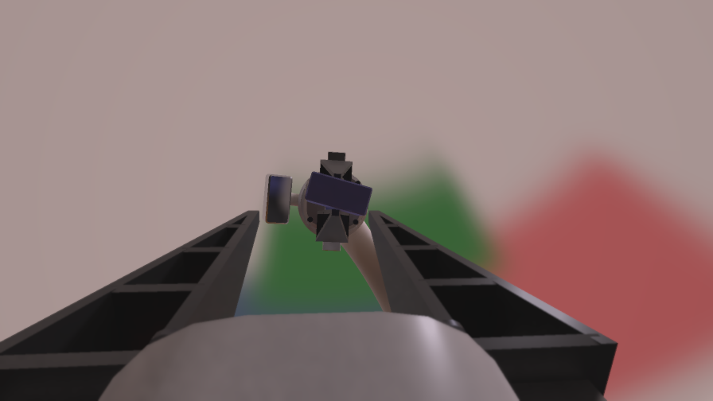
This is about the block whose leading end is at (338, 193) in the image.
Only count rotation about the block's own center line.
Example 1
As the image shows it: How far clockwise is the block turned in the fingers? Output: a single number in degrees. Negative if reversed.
12

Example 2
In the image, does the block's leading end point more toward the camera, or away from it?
toward
